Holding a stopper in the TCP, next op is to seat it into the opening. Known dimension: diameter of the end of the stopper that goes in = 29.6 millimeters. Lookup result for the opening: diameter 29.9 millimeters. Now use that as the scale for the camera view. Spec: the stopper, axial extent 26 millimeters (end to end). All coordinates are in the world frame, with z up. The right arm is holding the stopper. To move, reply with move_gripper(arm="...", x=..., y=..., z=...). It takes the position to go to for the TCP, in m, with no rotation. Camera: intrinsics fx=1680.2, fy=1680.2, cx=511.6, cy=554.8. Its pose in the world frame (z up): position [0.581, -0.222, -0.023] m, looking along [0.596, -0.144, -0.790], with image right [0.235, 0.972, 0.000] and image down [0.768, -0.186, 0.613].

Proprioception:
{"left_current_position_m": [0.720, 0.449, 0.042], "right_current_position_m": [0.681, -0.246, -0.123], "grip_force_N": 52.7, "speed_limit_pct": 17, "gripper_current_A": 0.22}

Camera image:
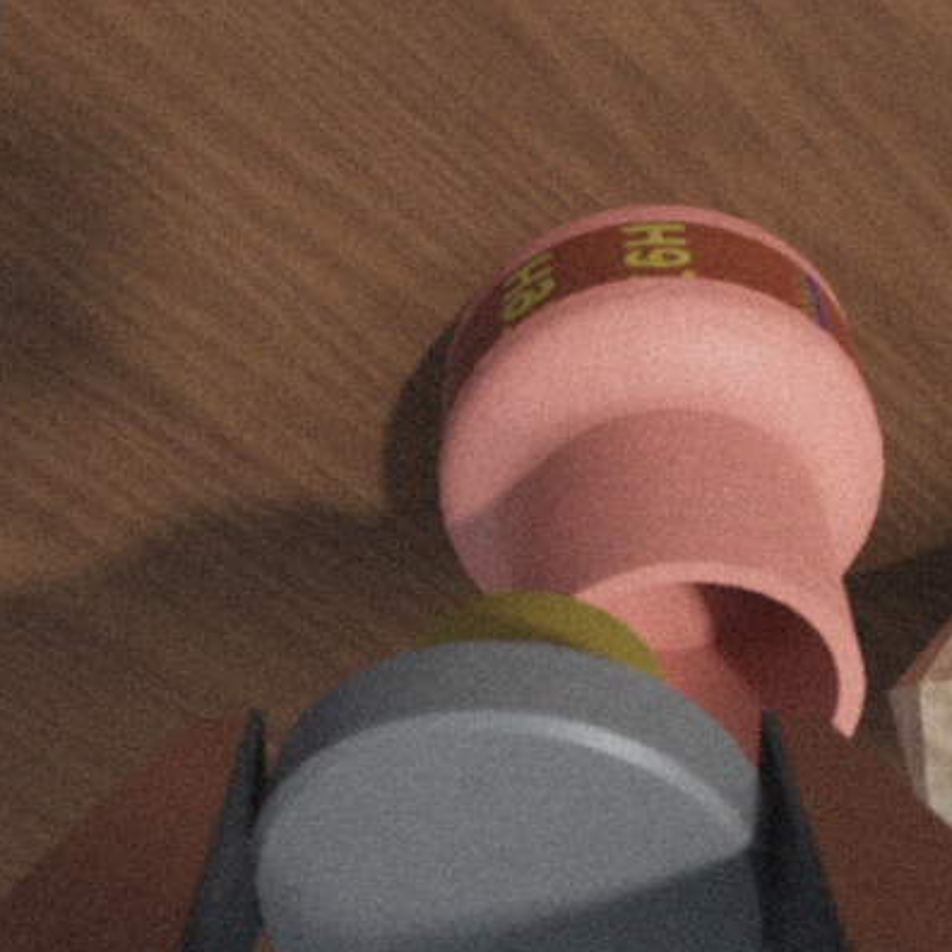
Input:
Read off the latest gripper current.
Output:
0.22 A
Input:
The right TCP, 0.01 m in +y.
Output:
move_gripper(arm="right", x=0.681, y=-0.236, z=-0.123)
